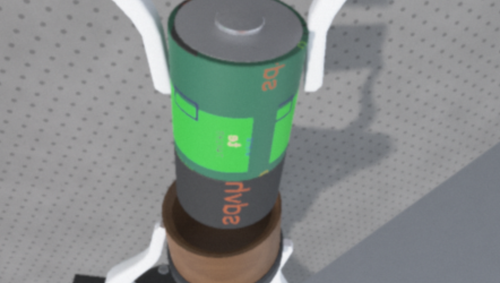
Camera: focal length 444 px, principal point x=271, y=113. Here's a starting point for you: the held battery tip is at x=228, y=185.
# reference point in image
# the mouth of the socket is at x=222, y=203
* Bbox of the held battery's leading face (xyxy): [176, 148, 277, 229]
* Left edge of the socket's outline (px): x=171, y=208
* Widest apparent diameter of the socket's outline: 102 px
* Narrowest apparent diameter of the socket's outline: 82 px
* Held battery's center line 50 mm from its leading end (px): x=236, y=61
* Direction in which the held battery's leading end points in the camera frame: [-0.11, 0.73, 0.68]

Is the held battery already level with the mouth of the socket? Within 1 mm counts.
No
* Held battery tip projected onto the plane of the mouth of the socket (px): x=229, y=207

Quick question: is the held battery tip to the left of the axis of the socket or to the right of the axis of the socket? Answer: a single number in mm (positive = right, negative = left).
2.4

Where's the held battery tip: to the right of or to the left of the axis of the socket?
Right

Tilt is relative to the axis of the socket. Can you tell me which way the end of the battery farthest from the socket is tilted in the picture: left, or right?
Right

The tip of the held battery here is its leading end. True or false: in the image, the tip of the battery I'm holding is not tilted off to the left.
False

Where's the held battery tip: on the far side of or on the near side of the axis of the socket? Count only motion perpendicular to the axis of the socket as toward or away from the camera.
Near side

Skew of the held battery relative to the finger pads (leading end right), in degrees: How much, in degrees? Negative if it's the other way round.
-7.1
